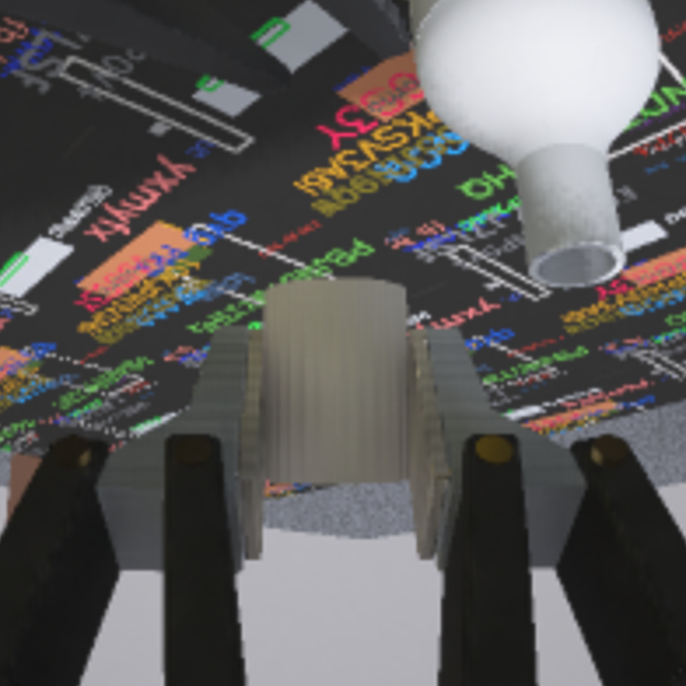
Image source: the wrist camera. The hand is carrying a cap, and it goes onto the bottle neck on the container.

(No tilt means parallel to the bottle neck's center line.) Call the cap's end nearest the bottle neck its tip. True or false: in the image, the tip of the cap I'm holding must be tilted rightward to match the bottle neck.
False
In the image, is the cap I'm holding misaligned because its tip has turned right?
Yes
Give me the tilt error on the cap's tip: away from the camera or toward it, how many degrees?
Toward the camera, 14°
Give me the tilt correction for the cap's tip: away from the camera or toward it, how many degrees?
Away from the camera, 14°
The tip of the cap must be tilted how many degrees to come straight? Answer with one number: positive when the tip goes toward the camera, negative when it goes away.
-14°
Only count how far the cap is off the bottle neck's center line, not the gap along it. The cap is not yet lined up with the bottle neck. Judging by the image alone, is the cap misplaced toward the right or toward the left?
Toward the left
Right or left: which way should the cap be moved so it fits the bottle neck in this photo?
right
